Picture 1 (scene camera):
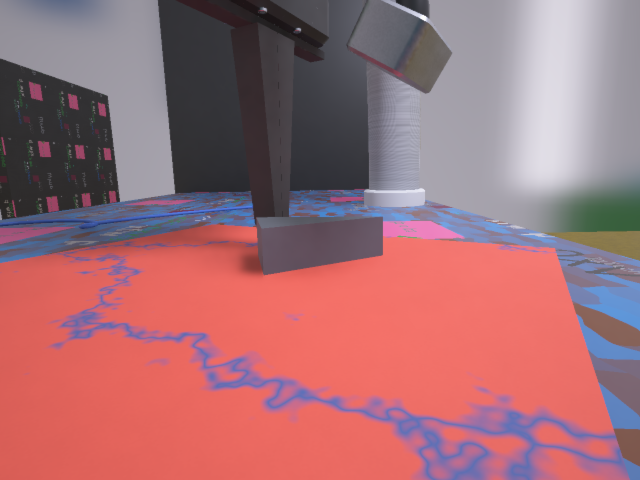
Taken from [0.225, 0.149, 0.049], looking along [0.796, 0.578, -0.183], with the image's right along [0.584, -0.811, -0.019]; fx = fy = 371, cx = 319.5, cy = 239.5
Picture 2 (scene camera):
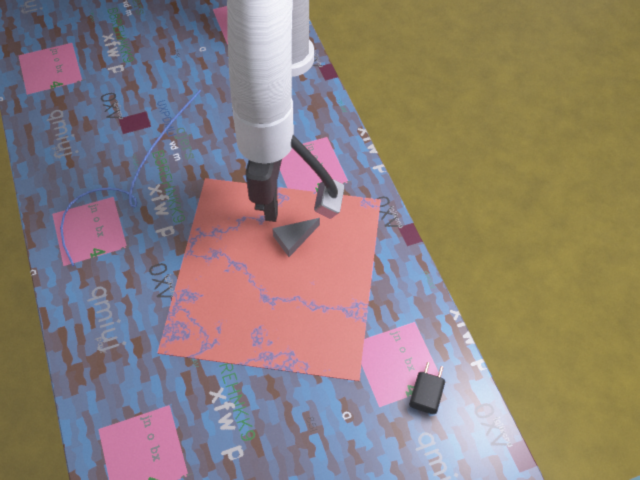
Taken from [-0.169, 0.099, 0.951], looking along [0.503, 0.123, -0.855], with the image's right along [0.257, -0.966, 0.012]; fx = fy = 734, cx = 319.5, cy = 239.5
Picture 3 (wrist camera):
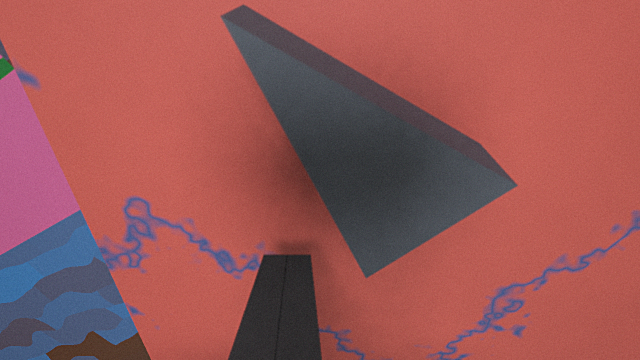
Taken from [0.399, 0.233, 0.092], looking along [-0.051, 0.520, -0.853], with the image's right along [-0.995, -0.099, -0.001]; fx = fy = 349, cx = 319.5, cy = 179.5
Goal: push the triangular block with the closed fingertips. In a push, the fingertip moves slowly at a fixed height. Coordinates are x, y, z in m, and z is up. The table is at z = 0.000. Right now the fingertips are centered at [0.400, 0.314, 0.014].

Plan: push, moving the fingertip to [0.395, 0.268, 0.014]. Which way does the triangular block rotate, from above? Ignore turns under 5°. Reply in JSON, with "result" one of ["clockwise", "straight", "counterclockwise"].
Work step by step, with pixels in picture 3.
The push goes from [289, 270] to [321, 133].
In picture 3, it goes mostly up.
The center of mass is at [373, 156]. Projected to the push's height, it's at [374, 161].
The push's line passes left of the center of mass.
Pushing up, left of the center of mass, turns it clockwise.
Answer: {"result": "clockwise"}
